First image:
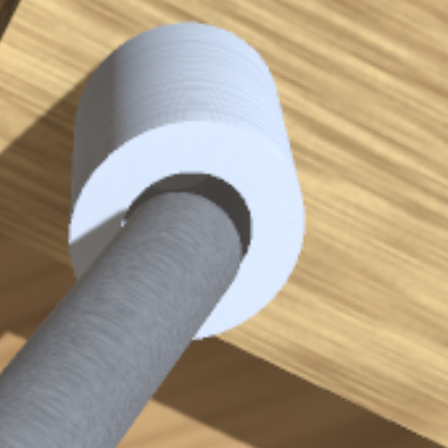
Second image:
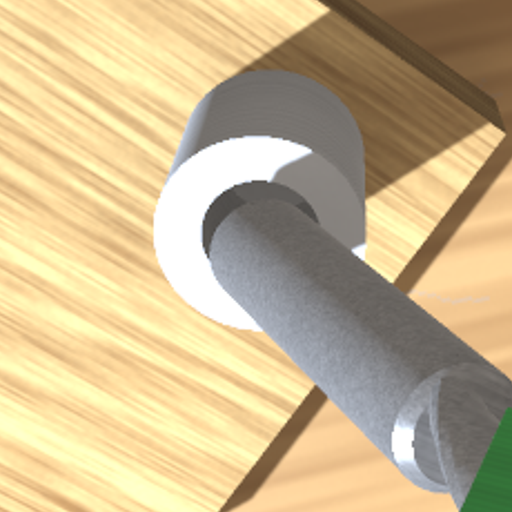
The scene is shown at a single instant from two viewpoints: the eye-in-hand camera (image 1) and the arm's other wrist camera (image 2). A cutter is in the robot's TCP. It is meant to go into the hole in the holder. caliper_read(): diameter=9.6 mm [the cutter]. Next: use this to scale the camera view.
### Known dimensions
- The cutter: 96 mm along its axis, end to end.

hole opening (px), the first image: (185, 235)
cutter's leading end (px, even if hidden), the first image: (185, 245)
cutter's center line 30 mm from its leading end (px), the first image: (40, 433)
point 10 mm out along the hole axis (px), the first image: (189, 285)
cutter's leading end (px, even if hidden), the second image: (261, 248)
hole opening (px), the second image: (261, 235)
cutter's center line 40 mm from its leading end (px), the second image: (445, 416)
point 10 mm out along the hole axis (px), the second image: (255, 273)
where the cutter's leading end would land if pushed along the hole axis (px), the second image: (262, 238)
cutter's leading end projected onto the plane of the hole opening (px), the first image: (183, 232)
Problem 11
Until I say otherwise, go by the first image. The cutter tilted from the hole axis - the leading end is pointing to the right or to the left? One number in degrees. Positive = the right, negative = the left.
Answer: 21
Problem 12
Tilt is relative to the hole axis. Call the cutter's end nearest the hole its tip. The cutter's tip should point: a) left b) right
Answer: a
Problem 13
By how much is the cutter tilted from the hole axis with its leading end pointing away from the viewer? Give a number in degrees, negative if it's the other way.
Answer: 0
